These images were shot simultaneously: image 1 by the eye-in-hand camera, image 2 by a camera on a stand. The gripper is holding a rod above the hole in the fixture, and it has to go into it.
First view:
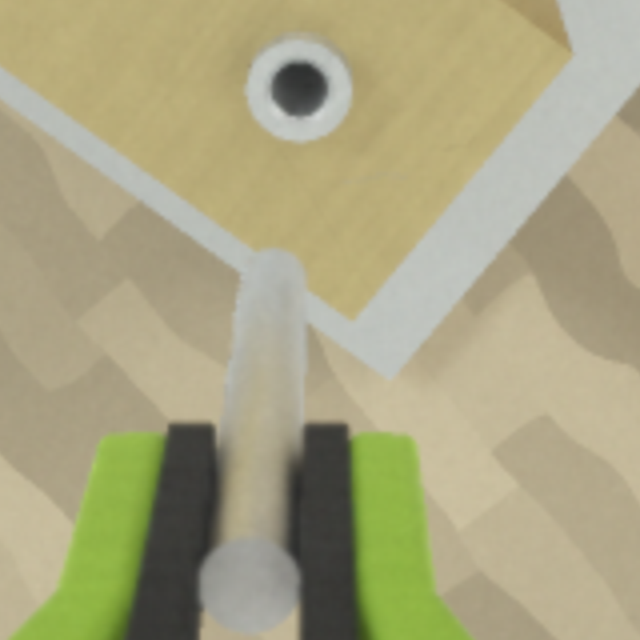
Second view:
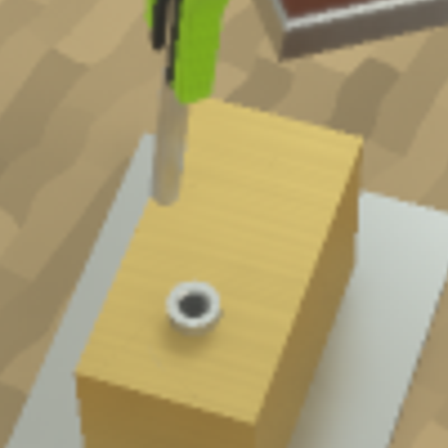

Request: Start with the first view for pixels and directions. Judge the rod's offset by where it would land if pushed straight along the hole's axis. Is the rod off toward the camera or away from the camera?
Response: away from the camera

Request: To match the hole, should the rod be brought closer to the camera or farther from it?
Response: Closer

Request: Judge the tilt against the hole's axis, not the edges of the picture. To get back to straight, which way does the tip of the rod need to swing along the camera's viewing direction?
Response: Toward the camera

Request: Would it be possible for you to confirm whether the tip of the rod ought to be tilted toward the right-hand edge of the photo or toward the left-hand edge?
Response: It ought to be tilted toward the right-hand edge.

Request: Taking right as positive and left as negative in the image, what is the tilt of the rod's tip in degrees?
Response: -2°

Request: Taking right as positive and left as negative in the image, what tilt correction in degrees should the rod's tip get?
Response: 2°
